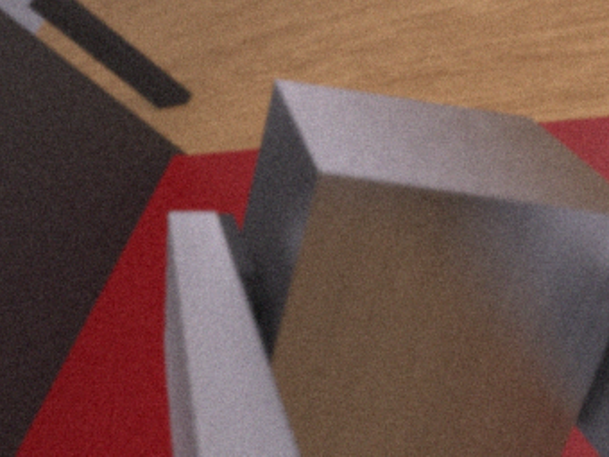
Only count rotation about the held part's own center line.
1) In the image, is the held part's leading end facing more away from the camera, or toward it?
Away
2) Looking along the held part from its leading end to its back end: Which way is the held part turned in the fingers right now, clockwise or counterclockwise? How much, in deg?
Counterclockwise, 8 degrees
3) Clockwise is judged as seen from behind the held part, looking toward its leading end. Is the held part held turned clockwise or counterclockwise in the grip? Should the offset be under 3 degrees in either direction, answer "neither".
Clockwise
